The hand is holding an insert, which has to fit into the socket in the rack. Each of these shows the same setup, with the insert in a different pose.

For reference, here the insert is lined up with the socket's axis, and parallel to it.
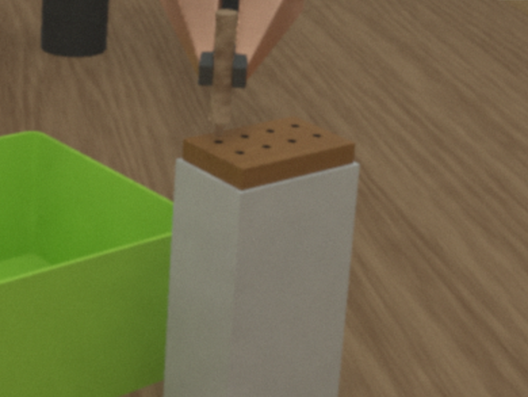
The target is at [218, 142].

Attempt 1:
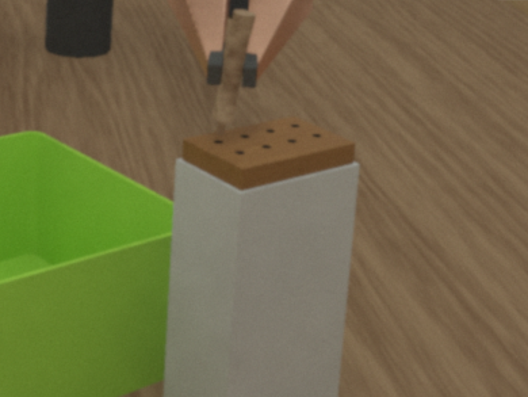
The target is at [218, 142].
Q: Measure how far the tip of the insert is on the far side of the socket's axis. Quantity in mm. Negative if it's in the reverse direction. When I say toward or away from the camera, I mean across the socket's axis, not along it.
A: 0

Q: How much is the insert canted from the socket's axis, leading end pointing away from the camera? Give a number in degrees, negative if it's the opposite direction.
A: 0
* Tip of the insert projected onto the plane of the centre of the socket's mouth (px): [218, 142]
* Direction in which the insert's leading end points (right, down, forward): [-0.21, 0.94, 0.27]

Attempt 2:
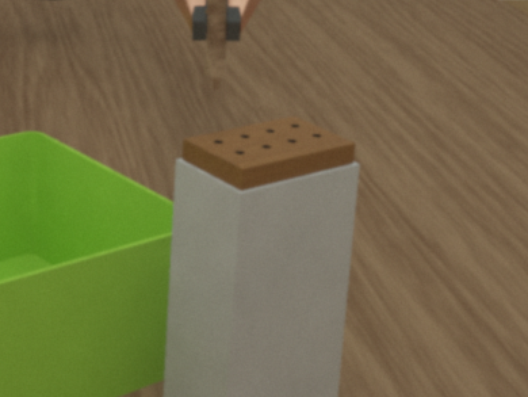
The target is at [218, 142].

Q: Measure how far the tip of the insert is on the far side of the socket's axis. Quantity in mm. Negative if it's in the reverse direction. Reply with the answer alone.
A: +5

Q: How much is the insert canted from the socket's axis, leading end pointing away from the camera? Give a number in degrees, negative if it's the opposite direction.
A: +6
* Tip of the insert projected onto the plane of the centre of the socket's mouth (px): [212, 137]
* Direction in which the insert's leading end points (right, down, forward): [-0.03, 0.93, 0.37]
